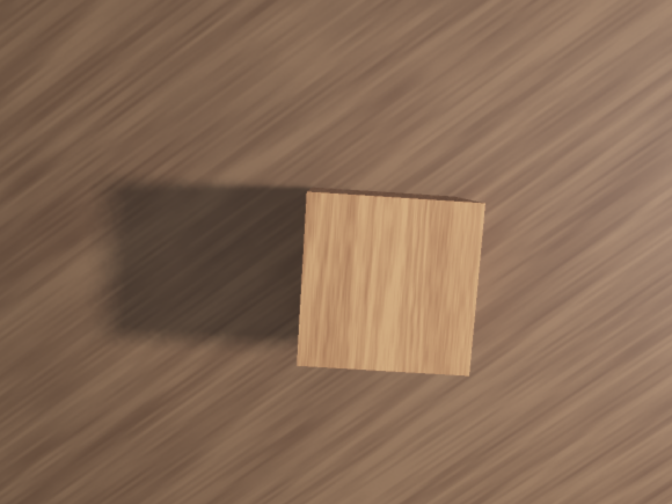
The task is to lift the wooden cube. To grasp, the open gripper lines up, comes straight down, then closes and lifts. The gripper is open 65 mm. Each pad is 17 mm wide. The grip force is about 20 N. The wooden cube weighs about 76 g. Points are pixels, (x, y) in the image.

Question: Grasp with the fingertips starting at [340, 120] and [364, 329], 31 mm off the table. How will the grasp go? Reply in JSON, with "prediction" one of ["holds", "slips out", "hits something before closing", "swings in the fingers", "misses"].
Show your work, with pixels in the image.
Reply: Way in: a finger hits the wooden cube at [395, 342].
Answer: {"prediction": "hits something before closing"}
